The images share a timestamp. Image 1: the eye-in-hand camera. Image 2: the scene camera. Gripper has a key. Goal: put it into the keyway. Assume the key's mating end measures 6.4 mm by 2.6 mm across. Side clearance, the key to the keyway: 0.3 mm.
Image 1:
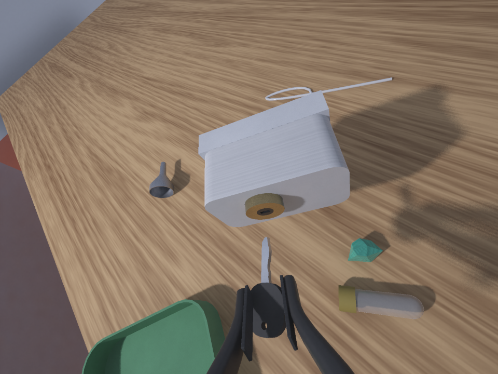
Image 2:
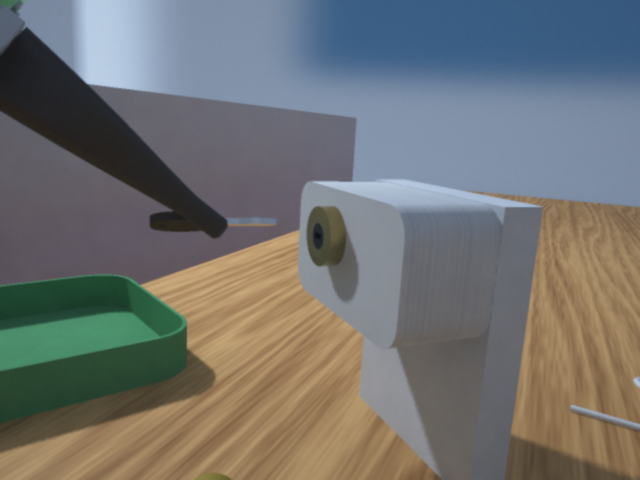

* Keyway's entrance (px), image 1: (265, 211)
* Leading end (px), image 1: (267, 237)
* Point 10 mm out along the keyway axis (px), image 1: (267, 225)
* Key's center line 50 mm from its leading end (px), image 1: (266, 329)
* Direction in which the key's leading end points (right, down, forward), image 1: [0.04, -0.89, 0.45]
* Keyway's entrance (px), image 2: (318, 236)
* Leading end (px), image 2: (276, 221)
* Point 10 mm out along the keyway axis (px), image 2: (298, 237)
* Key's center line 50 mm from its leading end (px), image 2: (159, 222)
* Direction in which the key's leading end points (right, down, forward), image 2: [0.97, -0.01, 0.25]
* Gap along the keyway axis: 21.3 mm
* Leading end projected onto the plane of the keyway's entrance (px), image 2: (319, 220)
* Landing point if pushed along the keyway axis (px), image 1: (262, 207)
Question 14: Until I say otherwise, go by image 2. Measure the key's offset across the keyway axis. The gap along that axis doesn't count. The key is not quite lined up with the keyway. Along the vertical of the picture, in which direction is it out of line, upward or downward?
Upward
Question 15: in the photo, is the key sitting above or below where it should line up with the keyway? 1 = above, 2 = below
1
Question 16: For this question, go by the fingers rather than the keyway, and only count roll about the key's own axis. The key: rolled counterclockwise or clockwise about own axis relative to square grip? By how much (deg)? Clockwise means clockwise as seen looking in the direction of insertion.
Hard to tell from this view: somewhere between 20° counterclockwise and 50° counterclockwise. A closer look or another angle would help.
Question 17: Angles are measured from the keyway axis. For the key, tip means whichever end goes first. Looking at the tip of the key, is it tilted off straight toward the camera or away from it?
Toward
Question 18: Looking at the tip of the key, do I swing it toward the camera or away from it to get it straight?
Away
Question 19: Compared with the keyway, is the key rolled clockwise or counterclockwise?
Counterclockwise
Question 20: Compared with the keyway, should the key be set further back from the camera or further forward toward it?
Further back
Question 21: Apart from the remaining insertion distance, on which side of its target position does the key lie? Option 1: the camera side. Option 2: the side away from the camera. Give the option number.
1
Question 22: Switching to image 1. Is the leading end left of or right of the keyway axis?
Left
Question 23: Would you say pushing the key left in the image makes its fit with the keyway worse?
Yes
